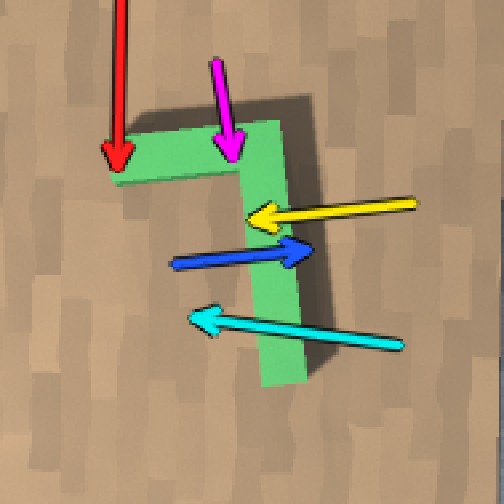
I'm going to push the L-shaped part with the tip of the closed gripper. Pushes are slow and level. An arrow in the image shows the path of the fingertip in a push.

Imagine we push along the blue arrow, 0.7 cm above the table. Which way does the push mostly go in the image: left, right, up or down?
right

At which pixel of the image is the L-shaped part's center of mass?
[239, 221]

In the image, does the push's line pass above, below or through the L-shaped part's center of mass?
Below it

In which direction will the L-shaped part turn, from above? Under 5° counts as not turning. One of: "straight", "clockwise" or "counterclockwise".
counterclockwise
